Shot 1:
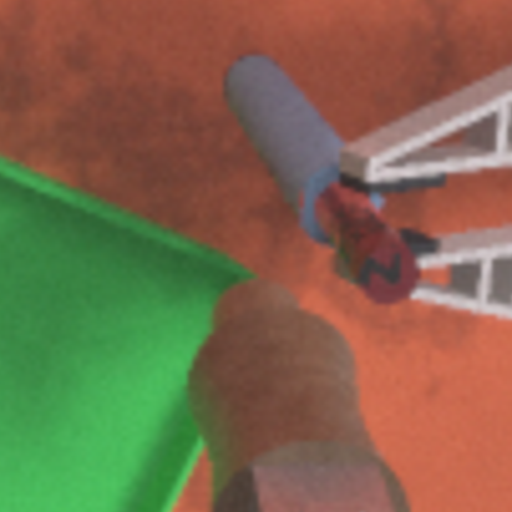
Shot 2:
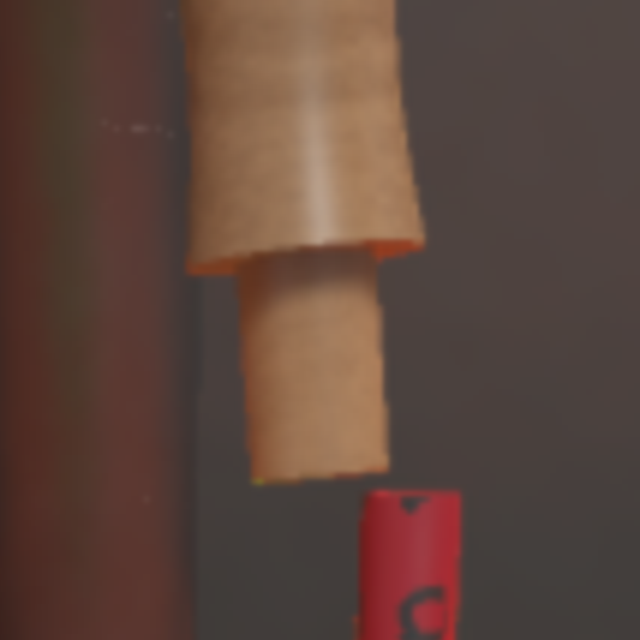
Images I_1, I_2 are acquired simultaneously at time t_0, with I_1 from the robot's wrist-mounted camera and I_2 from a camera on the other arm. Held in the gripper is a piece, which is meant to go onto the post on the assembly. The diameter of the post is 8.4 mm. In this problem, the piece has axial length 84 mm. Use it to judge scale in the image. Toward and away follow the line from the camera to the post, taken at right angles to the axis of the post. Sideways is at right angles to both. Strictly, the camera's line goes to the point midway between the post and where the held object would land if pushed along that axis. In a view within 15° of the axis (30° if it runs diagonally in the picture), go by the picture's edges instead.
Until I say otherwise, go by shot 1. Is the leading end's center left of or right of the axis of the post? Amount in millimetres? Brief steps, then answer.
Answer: Leading end at [255, 322], post at [389, 275]
Gap along the axis ≈ 0.7 mm
Pushed straight on, it lands at [254, 320]
Its miss has a component of 139.8 px left
Scale that way ≈ 7.45 px/mm
Offset = 139.8 / 7.45 = 18.8 mm
So: left, 18.8 mm
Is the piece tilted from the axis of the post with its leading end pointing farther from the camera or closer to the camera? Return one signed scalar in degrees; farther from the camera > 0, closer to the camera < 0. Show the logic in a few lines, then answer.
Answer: Leading end at [255, 322]
30 mm back along its center line: [281, 424]
If it were straight, that would be at [288, 403]
The difference has a component of 15.9 px farther from the camera
At about 7.57 px/mm, that's 15.9 / 7.57 = 2.1 mm
Its rear end leans asin(2.1 / 30) = 4° that way, so its leading end points closer to the camera
So: -4
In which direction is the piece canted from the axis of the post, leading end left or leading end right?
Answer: right
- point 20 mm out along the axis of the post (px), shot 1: [423, 323]
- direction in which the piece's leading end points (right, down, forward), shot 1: [-0.02, -0.58, 0.82]
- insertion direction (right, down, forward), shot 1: [-0.04, -0.50, 0.87]
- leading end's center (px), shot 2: [319, 476]
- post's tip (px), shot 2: [411, 493]
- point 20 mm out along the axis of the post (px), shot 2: [420, 243]
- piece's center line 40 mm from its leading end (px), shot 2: [288, 21]
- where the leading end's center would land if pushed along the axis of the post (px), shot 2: [319, 484]
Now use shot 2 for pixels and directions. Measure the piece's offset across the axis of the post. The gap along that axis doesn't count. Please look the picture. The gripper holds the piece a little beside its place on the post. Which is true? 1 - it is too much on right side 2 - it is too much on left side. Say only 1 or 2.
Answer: 2
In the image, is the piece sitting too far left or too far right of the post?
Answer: Left
